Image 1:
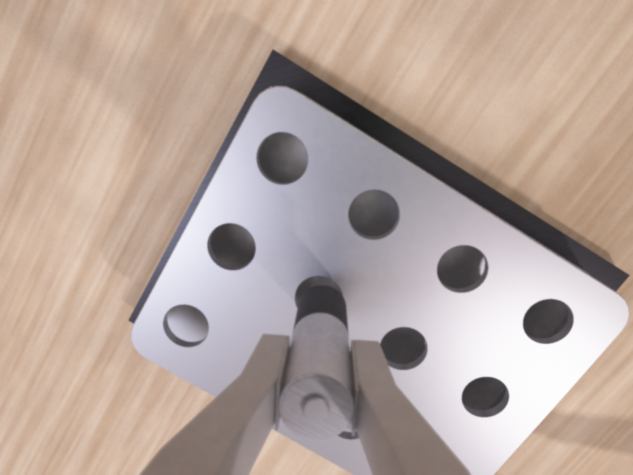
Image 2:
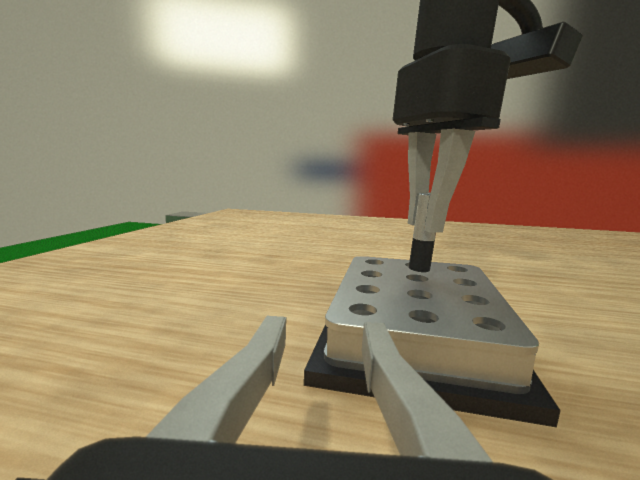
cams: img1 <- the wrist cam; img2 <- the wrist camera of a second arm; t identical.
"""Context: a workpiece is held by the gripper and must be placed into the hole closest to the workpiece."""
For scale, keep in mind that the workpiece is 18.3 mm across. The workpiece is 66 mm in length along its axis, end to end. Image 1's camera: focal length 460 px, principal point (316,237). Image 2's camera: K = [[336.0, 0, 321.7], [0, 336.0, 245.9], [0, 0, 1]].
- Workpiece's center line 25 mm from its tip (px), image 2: (423,241)
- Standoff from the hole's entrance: 8.7 mm
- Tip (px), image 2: (419,269)
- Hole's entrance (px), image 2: (417,277)
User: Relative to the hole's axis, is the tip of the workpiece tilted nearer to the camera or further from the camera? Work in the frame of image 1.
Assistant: Further
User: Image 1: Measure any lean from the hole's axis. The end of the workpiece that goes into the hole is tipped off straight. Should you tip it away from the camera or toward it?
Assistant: toward
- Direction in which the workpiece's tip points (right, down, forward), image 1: [0.03, -0.22, 0.97]
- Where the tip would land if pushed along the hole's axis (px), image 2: (418,278)
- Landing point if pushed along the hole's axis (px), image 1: (323,299)
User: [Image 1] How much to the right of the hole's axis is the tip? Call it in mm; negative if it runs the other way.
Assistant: 1.8
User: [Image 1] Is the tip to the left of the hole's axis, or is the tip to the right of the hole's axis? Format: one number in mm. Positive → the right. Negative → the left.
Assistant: 1.8
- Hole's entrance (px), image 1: (318,298)
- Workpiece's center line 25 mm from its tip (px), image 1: (320,336)
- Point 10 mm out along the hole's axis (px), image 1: (317,309)
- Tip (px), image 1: (322,307)
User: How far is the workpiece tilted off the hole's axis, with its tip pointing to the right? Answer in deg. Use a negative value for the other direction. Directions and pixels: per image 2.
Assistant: -3
